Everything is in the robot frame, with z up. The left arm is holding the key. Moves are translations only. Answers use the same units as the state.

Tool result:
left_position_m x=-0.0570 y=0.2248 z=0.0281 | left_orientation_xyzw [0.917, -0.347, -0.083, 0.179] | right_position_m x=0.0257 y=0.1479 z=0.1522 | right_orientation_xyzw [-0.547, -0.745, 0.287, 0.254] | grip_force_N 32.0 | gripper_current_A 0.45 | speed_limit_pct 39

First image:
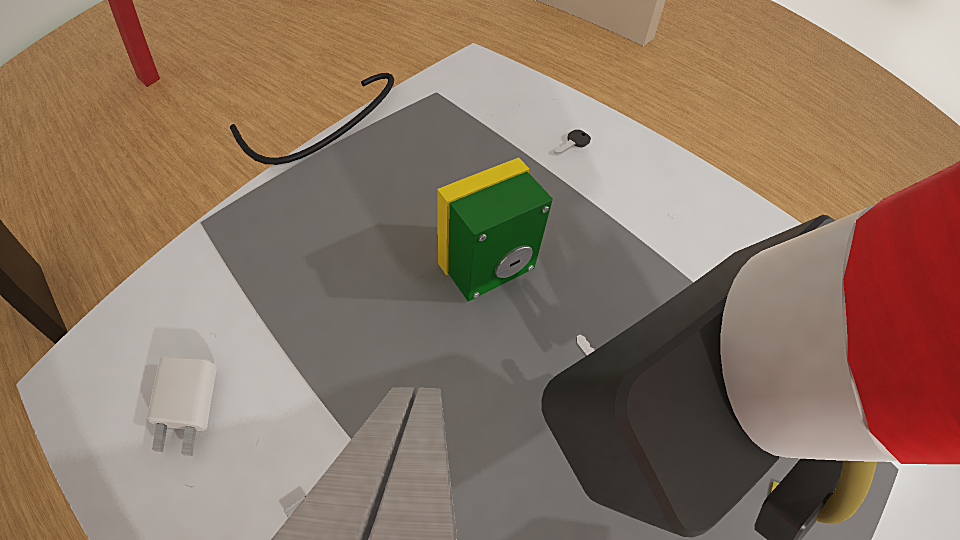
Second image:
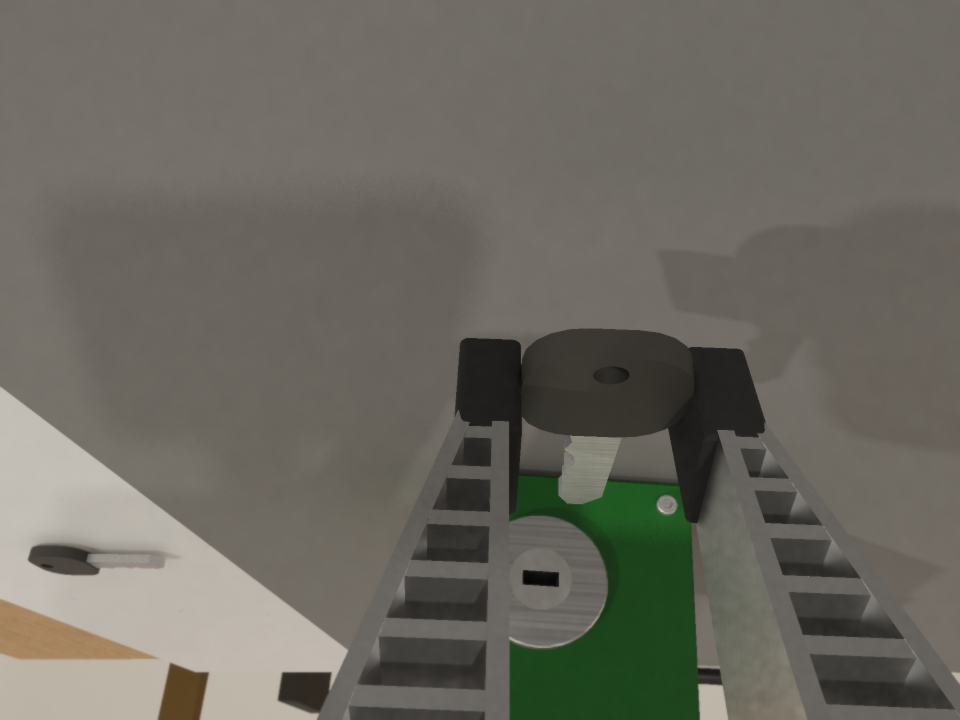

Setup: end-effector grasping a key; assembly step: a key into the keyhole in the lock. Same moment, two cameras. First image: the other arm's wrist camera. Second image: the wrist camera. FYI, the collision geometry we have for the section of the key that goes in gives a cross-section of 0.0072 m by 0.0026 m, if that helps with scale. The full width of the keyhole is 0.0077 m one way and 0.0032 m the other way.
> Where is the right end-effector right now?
x=0.0257 y=0.1479 z=0.1522
